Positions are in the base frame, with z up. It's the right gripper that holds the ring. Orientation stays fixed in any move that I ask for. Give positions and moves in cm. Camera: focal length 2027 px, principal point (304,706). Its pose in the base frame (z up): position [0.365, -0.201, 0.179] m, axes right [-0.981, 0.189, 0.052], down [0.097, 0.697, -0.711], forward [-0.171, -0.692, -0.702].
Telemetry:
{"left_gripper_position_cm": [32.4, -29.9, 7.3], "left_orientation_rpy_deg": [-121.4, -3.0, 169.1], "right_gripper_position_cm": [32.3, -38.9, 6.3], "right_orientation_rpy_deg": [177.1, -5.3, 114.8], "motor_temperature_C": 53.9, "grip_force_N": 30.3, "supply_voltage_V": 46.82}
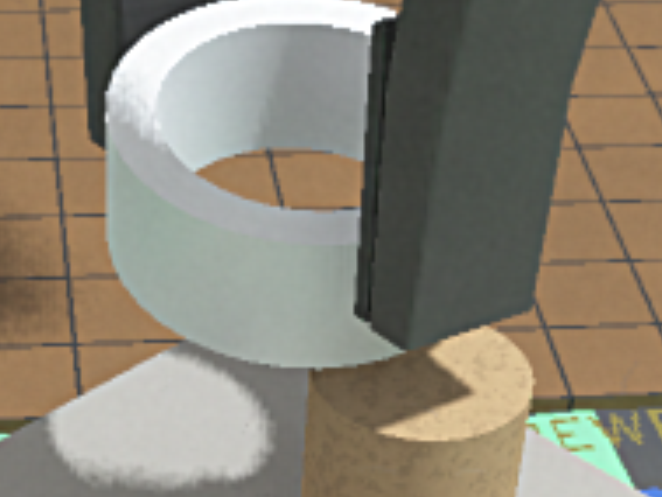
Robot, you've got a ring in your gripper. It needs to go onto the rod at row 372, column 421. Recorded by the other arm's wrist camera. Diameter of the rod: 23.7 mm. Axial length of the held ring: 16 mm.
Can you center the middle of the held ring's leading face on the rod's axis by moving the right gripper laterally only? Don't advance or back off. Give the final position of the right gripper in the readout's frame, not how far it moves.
[31.3, -37.0, 6.3]
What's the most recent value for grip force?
30.3 N
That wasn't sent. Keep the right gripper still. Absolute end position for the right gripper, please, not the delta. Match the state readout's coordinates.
[32.3, -38.9, 6.3]
